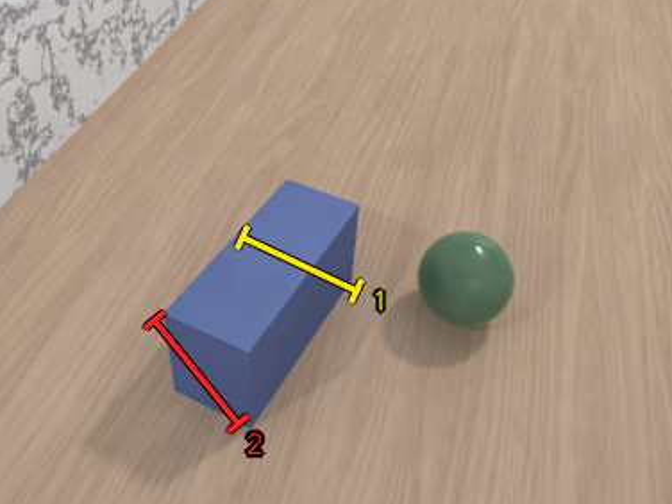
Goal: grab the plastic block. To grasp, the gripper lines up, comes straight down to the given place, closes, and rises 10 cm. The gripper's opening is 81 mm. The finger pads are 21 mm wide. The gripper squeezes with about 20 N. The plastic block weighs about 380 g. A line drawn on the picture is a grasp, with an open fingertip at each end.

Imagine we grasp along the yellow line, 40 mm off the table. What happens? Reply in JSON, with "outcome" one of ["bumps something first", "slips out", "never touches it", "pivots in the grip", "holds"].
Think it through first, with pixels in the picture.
Open fingertips: (242, 237) and (356, 291)
Way in: clear.
The fingers overlap it by 26 mm from their tips.
Width at the pads: 50 mm
Once gripped, the pads press on it head-on.
Weight: about 380 g
Center of mass: (270, 294), 25 mm horizontally from the middle of where it's gripped
The pads can hold that.
Answer: {"outcome": "holds"}
